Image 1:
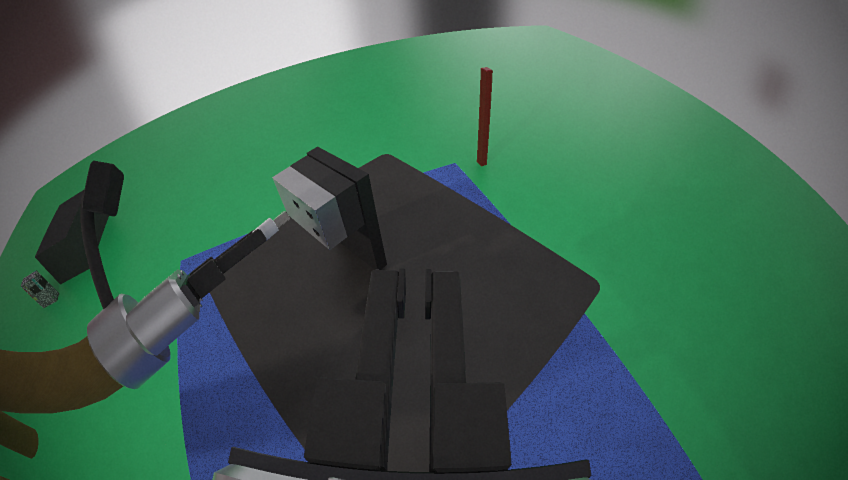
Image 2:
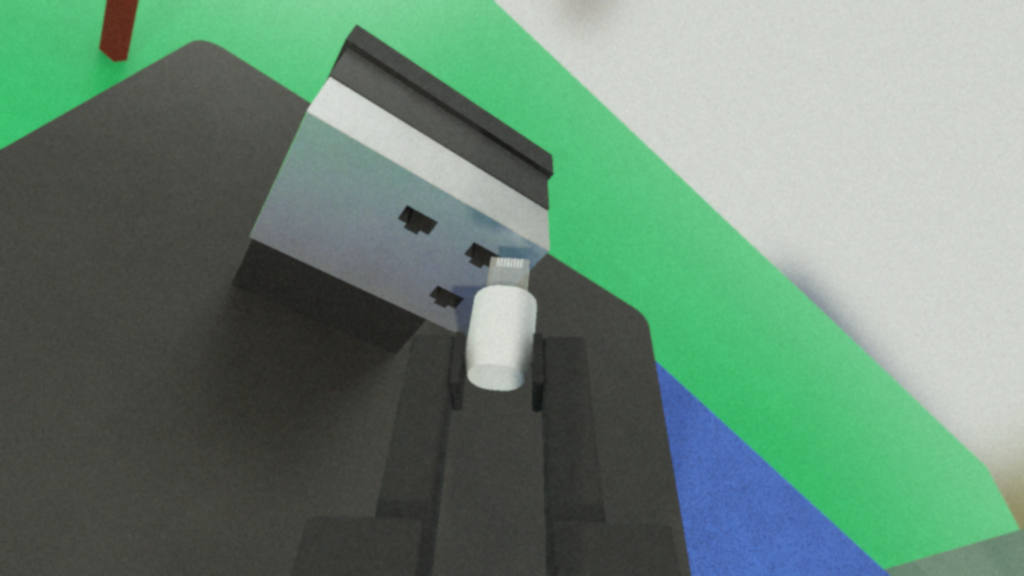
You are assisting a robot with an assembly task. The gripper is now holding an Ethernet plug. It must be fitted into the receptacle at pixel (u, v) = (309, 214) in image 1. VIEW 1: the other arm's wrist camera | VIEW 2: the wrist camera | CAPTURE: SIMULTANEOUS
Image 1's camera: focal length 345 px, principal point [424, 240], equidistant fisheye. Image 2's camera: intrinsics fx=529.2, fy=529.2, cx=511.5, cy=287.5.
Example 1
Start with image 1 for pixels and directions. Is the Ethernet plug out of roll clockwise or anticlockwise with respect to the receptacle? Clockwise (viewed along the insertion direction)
Anticlockwise
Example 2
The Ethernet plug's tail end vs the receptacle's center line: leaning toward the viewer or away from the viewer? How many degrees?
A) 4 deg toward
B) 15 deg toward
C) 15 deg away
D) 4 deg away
D
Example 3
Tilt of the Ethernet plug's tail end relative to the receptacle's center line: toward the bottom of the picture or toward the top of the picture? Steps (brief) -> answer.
Tip at [286, 213]
20 mm back along its center line: [270, 227]
If it were straight, that would be at [269, 225]
The difference has a component of 1.3 px toward the bottom of the picture
At about 1.07 px/mm, that's 1.3 / 1.07 = 1.2 mm
Its tail end leans asin(1.2 / 20) = 3° that way, so its tip points toward the top of the picture
So: Down
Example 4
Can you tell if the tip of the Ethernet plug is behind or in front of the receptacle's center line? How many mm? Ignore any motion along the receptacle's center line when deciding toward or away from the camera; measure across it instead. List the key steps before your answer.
Image 1: tip at [286, 213], receptacle at [309, 214]
Image 2: tip at [510, 265], receptacle at [483, 255]
Let g be the gap along the axis, d the offset away from image 1's camera, and s the offset downward in image 1
s ≈ -13.5 mm
In image 1 it looks 17.7 mm out along the axis: 0.96 g + 0.27 d + 0.01 s = 17.7
In image 2 it looks 8.6 mm across the axis (right is positive): -0.98 d + 0.19 s = 8.6
Solving: g = 21.8 mm, d = -11.4 mm
So: In front, 11.4 mm
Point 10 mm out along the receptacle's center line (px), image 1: [301, 220]
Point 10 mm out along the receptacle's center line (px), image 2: [481, 274]
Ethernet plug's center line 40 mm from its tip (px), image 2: [496, 375]
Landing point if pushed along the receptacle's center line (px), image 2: [511, 223]
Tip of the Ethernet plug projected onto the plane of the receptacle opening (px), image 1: [304, 201]
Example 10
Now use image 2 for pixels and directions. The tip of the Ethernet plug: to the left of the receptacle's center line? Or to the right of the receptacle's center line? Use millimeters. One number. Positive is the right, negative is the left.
9.2
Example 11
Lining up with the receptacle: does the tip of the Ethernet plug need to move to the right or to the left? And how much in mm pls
Left, 9.2 mm
